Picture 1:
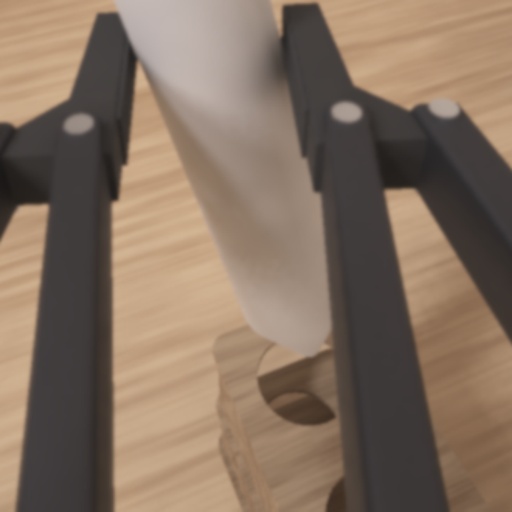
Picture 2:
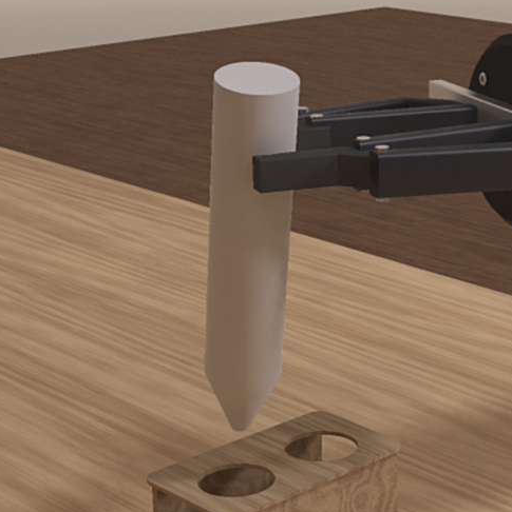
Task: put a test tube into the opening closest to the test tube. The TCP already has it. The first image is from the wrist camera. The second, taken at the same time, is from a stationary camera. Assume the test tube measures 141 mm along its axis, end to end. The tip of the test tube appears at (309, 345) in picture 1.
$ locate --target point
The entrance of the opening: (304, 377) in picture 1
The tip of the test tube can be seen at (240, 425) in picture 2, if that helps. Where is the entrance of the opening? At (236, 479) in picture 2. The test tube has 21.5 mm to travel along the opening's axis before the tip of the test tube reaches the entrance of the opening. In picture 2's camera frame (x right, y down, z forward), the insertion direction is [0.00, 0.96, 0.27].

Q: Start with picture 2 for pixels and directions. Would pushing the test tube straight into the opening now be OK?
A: No. Tilt the test tube's tail end 3.9° to the left and 12.5° away from the viewer, pivoting on its bottom. Shift the test tube 2.2 mm to the left and 0.8 mm toward the viewer. Then push it straight in.
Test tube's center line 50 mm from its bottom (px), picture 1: (272, 236)
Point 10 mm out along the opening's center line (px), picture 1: (305, 359)
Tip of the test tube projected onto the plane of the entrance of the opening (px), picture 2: (242, 478)
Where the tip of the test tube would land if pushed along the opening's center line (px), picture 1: (305, 384)
